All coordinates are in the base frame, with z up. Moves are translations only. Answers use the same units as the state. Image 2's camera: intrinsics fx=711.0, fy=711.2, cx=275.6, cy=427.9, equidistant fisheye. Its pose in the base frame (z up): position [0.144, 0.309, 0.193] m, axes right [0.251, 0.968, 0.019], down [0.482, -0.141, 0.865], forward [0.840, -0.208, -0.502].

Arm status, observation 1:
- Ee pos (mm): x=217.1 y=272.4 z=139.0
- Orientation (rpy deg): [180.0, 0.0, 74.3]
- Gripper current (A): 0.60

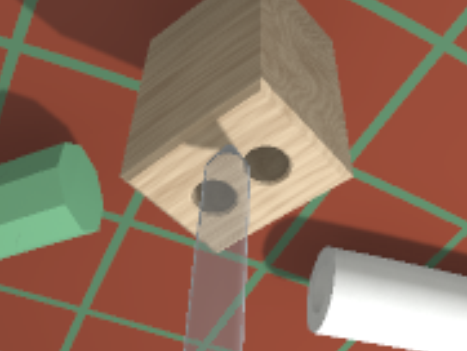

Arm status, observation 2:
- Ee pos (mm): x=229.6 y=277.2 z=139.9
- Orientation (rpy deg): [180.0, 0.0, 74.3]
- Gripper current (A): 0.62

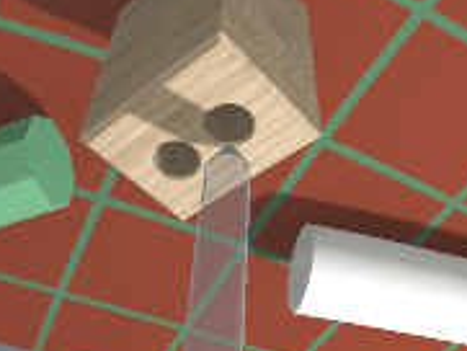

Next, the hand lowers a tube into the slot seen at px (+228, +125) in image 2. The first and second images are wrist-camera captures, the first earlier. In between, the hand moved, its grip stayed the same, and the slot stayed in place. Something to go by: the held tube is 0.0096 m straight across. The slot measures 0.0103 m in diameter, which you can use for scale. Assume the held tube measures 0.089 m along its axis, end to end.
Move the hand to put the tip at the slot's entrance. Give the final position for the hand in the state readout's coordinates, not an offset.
x=224.2 y=278.6 z=138.8
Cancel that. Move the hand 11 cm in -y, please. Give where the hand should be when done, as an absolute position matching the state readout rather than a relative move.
x=229.6 y=167.2 z=139.9
